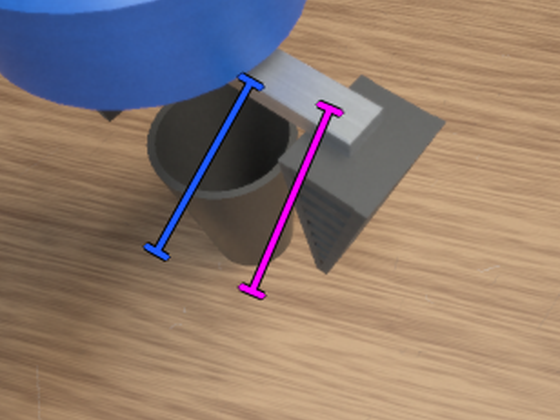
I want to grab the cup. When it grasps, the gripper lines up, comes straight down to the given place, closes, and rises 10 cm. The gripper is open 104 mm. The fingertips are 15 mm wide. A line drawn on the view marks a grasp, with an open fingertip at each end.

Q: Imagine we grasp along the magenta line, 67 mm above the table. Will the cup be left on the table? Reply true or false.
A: true
